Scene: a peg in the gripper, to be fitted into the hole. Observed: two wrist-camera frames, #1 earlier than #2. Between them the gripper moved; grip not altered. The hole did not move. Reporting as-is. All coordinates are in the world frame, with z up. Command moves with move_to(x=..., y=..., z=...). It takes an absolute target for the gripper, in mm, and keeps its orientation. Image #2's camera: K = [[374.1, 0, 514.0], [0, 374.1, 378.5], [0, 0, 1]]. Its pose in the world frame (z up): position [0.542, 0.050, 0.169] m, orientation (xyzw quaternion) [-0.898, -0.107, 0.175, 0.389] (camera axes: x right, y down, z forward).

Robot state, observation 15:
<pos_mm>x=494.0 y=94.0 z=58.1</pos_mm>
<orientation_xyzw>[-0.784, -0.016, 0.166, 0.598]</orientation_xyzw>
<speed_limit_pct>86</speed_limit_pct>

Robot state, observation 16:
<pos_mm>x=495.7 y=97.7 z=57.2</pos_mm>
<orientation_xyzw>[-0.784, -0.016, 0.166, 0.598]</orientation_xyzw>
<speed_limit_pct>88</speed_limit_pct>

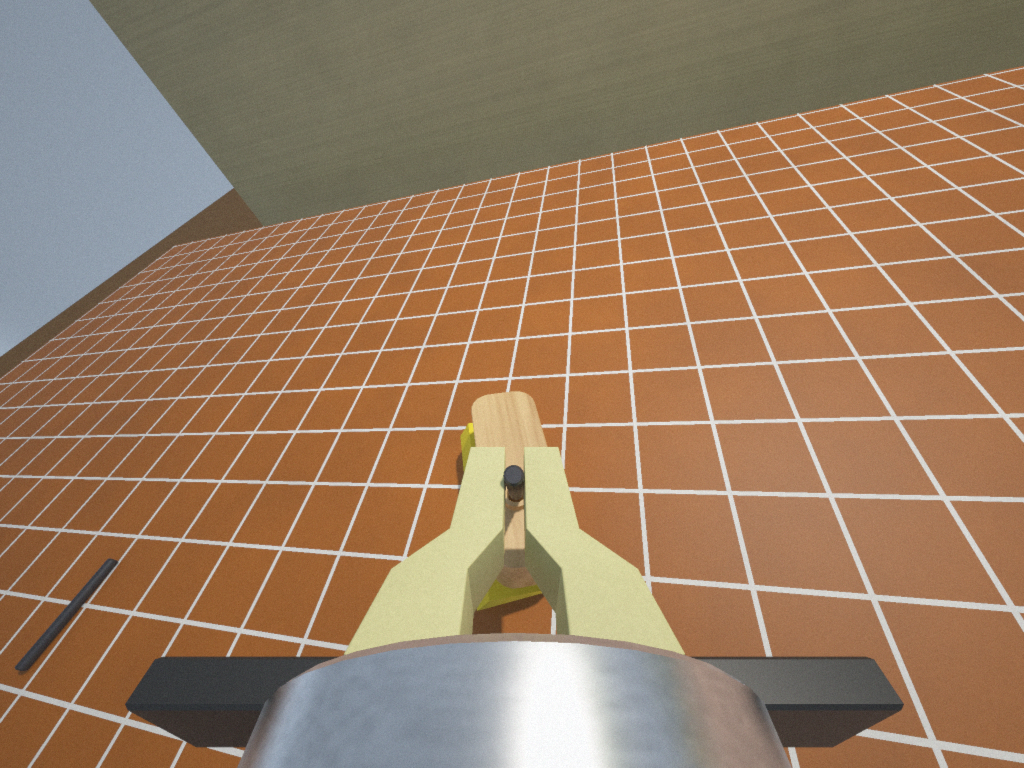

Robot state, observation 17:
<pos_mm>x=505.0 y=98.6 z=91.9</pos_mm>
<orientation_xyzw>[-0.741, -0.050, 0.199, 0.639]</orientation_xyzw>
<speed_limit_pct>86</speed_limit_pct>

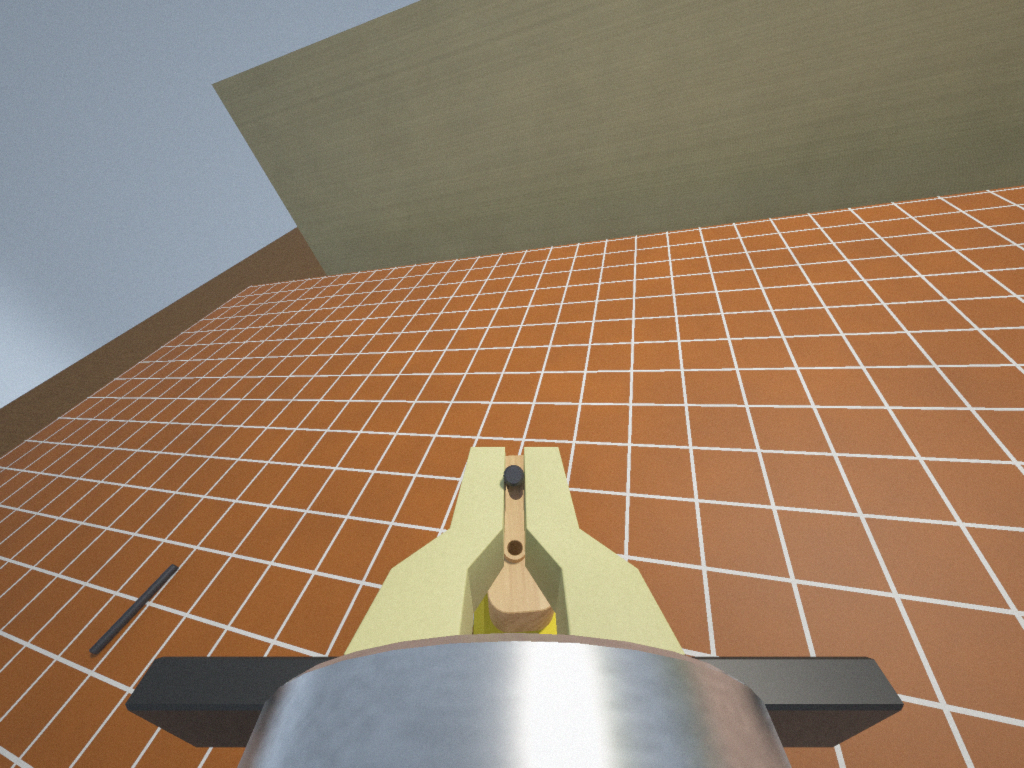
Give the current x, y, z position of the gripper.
x=505.0 y=98.6 z=91.9
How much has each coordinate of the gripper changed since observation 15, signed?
x=11.0 y=4.6 z=33.8
